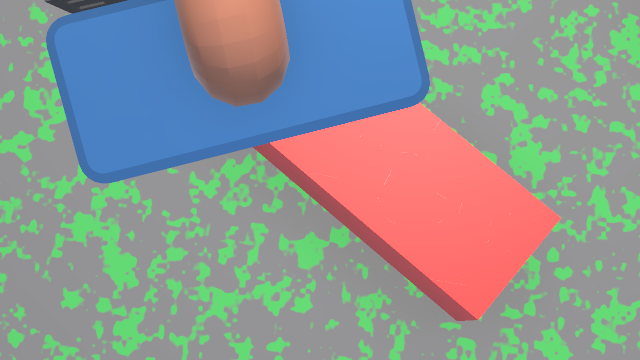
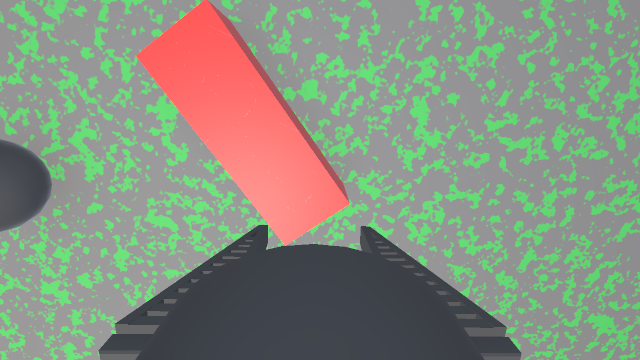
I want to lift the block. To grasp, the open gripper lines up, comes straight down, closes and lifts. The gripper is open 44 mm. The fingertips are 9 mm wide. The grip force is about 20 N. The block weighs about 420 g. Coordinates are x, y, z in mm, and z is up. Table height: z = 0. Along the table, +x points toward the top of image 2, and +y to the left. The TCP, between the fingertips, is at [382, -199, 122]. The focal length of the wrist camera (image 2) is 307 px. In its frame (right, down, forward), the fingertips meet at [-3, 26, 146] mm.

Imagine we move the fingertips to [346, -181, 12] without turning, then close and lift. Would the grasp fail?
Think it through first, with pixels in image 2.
Open fingertips: [267, 218] and [319, 218]
Their height above the table: 12 mm
Way in: clear.
The fingers overlap it by 42 mm from their tips.
They meet a corner or a slope.
That's too steep for friction to hold.
Answer: Yes

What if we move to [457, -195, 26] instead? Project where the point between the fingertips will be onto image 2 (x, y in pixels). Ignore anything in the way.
[309, 81]

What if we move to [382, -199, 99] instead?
[314, 216]

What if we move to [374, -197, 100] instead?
[310, 232]

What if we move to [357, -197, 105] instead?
[309, 263]

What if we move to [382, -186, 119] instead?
[286, 231]

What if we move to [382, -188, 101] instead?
[294, 217]

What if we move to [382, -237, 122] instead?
[393, 233]

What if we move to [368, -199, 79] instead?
[314, 226]
